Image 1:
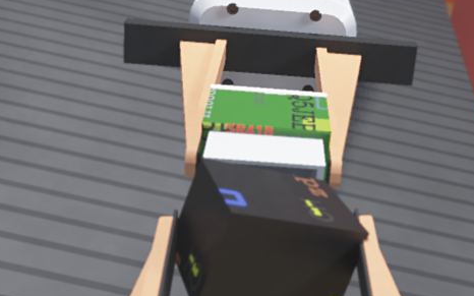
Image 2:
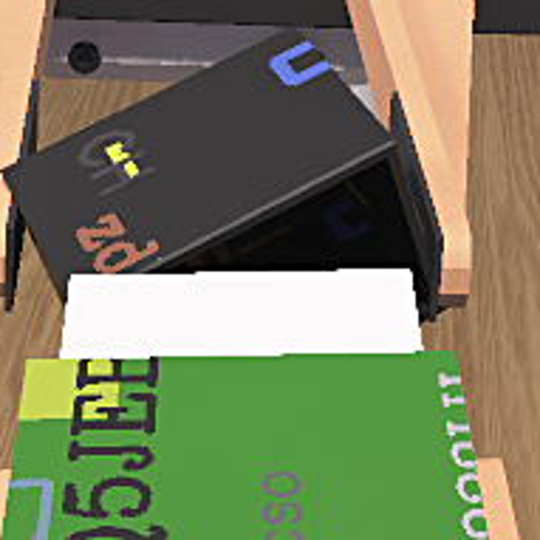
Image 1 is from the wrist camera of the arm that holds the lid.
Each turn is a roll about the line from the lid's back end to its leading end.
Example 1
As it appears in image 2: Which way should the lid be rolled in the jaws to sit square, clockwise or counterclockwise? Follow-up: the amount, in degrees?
clockwise, 21°

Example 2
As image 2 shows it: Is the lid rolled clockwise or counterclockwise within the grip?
counterclockwise

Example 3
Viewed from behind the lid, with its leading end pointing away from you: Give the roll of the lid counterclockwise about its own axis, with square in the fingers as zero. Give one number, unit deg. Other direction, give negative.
-21
